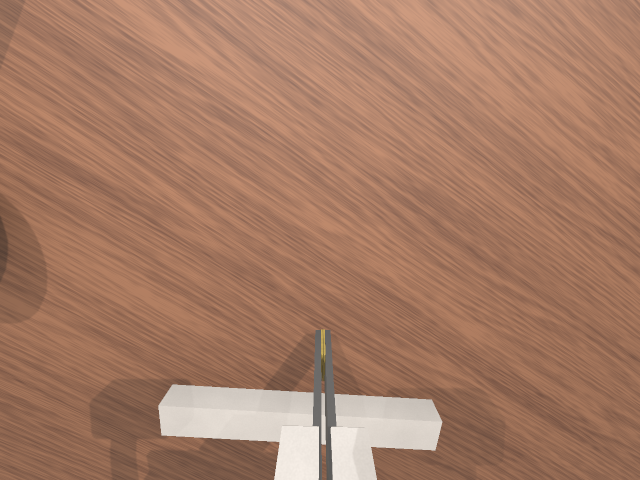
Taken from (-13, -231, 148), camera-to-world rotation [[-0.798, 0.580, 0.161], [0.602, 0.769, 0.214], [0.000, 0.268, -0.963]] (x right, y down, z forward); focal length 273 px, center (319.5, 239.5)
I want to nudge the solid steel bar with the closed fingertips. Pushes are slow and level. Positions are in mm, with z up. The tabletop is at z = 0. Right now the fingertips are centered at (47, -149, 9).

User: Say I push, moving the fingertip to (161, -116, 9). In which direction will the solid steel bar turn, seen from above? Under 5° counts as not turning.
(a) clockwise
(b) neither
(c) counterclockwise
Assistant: c

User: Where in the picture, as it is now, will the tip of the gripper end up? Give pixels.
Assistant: (217, 461)

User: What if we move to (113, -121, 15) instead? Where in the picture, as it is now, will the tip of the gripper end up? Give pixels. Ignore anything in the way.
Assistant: (266, 433)
